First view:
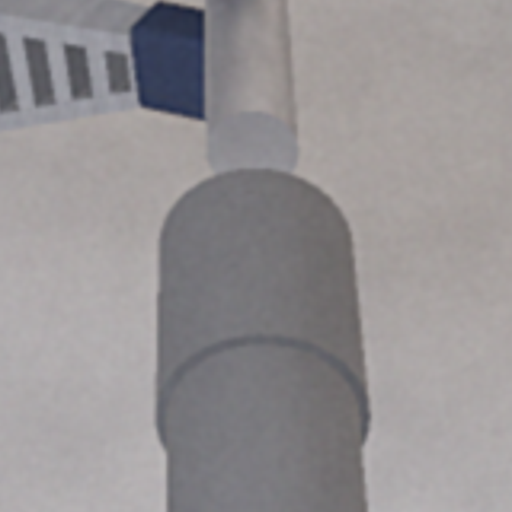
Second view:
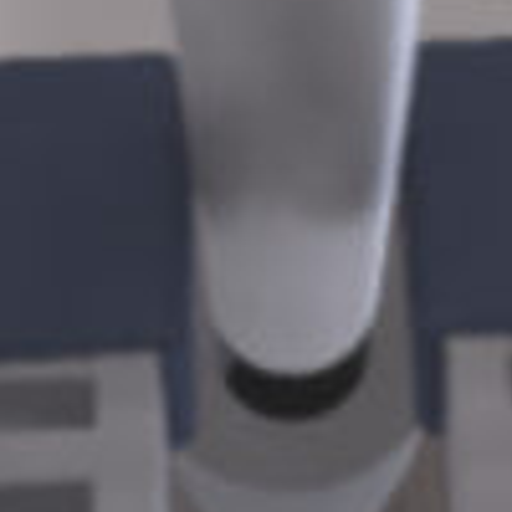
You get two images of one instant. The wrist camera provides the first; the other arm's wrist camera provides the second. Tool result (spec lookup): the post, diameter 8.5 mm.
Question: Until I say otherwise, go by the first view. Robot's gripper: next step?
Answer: It's lined up and straight, so guide it straight on.
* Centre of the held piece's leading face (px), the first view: (256, 250)
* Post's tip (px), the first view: (252, 152)
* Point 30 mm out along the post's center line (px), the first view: (260, 355)
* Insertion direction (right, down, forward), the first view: [-0.10, -0.75, 0.66]
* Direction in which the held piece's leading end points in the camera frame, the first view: [-0.10, -0.75, 0.66]
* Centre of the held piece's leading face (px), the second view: (292, 344)
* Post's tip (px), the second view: (292, 290)
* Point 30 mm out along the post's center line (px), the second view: (291, 387)
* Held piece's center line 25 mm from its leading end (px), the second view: (291, 413)
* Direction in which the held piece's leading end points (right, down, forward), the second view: [0.08, -0.25, -0.96]
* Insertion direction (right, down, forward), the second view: [0.08, -0.25, -0.96]
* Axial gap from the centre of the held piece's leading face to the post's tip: 1.55 cm
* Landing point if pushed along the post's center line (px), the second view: (292, 290)
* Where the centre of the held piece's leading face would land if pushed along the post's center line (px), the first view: (252, 152)

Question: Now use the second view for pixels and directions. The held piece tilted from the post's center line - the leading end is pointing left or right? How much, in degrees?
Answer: 0°
